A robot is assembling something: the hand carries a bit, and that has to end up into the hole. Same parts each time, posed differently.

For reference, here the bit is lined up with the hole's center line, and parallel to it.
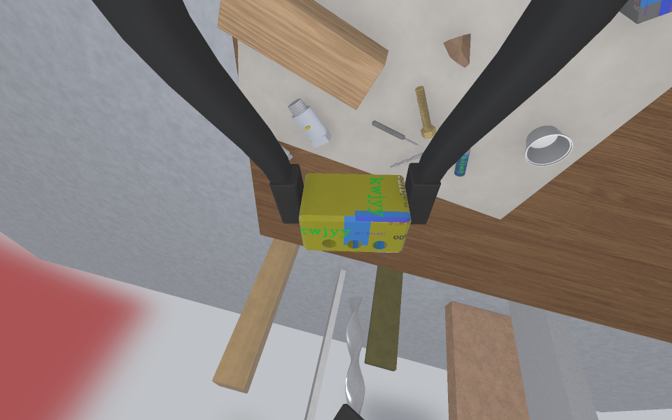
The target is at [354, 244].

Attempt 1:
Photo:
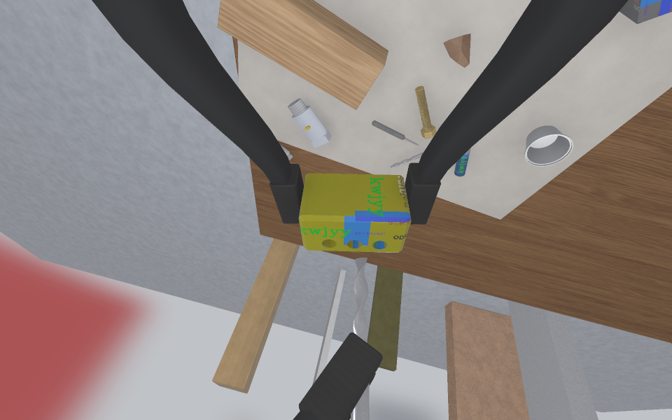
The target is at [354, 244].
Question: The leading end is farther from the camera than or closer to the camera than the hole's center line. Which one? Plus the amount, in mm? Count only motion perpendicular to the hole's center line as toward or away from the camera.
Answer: farther, 5 mm

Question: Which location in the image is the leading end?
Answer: [361, 259]

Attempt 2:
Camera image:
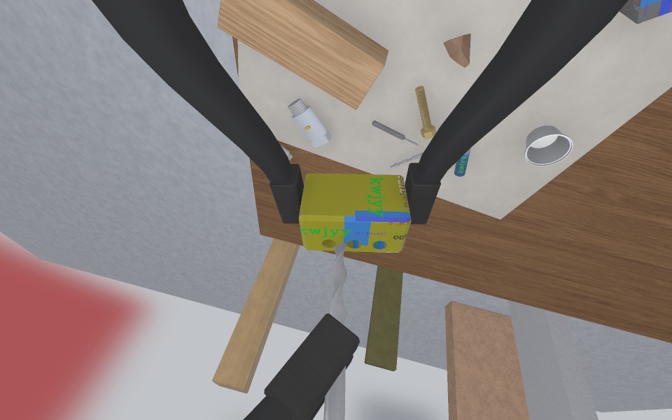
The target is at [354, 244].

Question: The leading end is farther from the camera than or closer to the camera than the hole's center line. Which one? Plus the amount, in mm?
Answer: 0 mm

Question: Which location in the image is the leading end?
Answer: [340, 246]

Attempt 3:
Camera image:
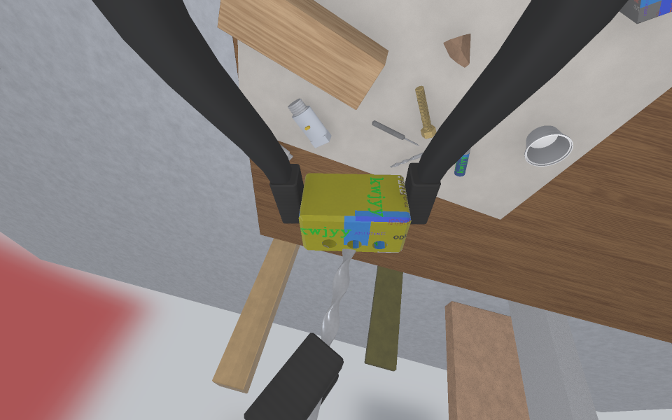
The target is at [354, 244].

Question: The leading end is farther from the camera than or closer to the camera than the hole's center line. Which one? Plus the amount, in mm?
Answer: closer, 7 mm

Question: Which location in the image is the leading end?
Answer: [349, 250]

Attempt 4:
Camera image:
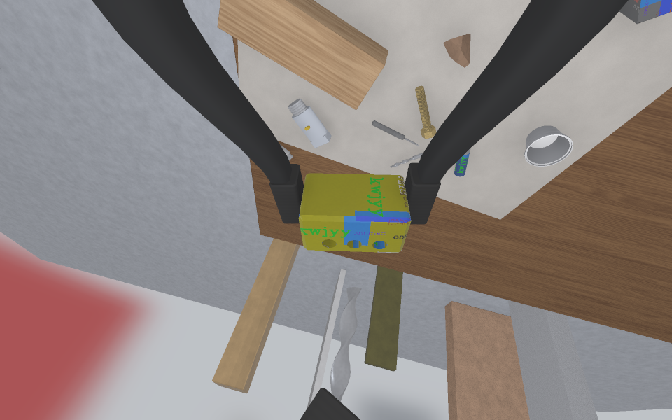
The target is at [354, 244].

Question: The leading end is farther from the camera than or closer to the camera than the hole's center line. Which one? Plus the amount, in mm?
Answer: closer, 2 mm

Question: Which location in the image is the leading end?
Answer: [354, 288]

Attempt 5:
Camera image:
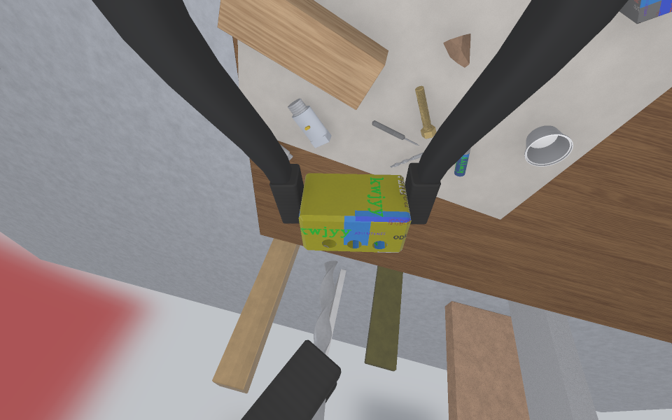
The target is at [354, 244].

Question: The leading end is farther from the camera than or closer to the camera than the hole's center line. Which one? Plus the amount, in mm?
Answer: closer, 1 mm

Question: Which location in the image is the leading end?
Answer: [331, 262]
